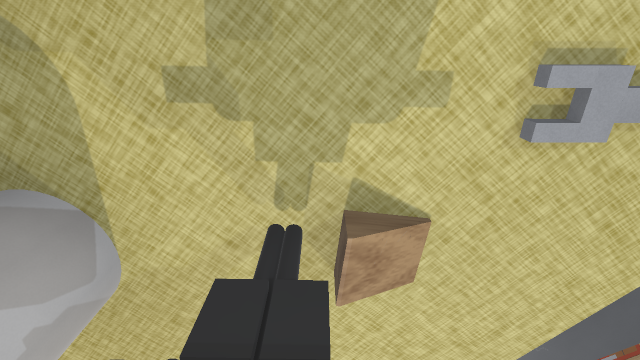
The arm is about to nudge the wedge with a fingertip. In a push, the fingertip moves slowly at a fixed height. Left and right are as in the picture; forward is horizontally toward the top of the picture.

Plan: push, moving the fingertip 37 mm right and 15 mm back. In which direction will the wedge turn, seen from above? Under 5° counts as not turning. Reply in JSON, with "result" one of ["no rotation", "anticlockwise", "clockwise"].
{"result": "no rotation"}
